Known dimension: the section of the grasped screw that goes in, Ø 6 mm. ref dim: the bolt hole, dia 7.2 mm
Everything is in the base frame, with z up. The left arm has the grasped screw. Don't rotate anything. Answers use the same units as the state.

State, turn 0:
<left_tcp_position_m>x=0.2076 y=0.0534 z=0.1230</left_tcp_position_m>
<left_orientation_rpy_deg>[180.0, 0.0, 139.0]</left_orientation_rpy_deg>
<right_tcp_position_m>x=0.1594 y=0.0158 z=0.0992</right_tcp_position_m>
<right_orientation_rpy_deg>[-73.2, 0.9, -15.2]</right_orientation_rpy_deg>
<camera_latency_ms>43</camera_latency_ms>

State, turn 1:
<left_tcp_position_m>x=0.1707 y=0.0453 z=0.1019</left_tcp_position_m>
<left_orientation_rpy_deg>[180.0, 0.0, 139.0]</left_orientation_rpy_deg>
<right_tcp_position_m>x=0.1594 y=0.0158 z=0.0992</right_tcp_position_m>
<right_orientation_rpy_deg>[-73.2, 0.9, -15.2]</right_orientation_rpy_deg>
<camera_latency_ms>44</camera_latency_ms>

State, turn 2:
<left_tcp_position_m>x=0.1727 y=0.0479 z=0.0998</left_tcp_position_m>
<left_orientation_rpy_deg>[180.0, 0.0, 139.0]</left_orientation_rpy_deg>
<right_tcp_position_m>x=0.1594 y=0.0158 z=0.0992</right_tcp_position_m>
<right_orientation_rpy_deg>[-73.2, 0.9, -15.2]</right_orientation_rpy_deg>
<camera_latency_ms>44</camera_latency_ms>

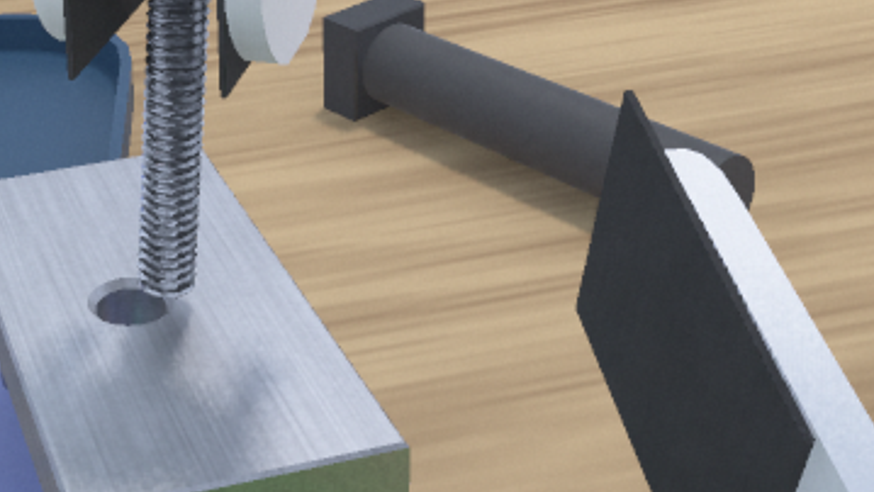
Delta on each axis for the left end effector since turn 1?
x=0.0020 y=0.0026 z=-0.0021
